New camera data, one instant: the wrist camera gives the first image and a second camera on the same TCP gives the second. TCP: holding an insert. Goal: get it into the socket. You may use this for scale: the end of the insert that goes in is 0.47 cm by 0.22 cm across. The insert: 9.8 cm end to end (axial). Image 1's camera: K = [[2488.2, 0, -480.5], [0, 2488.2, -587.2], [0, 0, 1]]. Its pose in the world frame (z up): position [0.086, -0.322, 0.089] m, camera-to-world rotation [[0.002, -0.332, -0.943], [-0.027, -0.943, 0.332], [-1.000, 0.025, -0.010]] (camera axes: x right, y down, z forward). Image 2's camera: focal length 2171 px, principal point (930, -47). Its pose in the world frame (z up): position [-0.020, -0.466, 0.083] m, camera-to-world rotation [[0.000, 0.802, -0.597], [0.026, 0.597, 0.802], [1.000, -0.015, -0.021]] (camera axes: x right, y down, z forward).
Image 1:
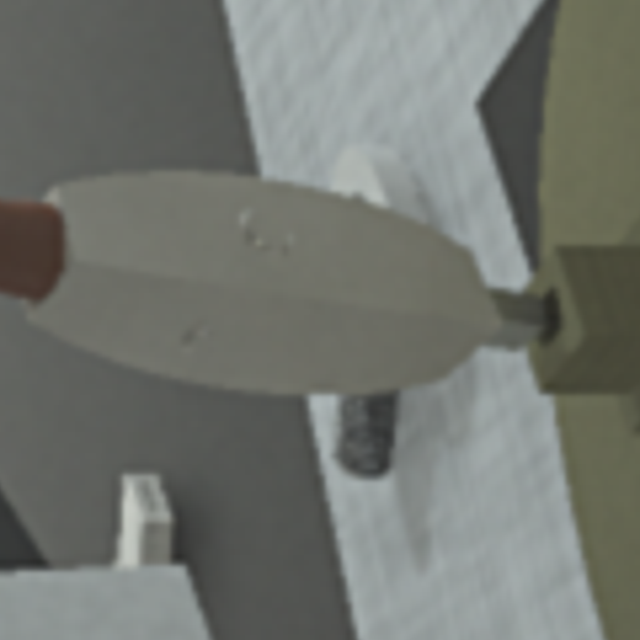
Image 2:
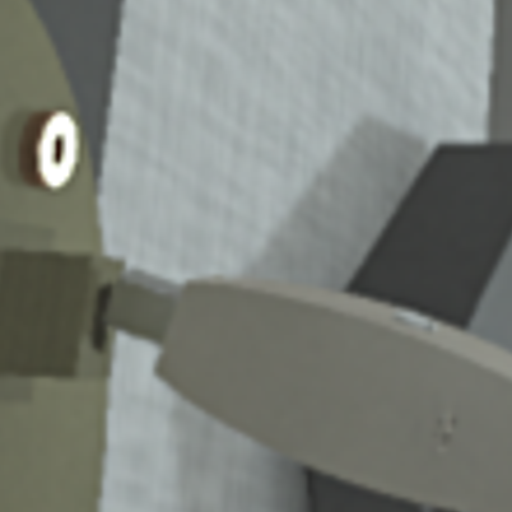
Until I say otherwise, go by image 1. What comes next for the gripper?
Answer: Swing the insert's tail end 6.7° down in the image and 14.2° away from the camera, pivoting on its leading end. Roll it 6.7° clockwise, as seen from its tail end. Move the insert 1 mm toward the camera. Then guide it straight in.
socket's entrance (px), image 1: (546, 320)
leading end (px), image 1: (527, 325)
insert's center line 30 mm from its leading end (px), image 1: (136, 266)
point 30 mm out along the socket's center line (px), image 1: (108, 318)
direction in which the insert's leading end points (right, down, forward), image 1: [0.94, 0.22, 0.25]
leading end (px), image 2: (116, 298)
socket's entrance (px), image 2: (101, 317)
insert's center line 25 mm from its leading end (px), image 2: (435, 413)
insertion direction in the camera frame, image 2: [-1.00, -0.05, 0.03]
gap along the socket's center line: 1 mm
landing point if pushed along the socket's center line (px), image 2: (105, 297)
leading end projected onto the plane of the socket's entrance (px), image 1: (538, 325)
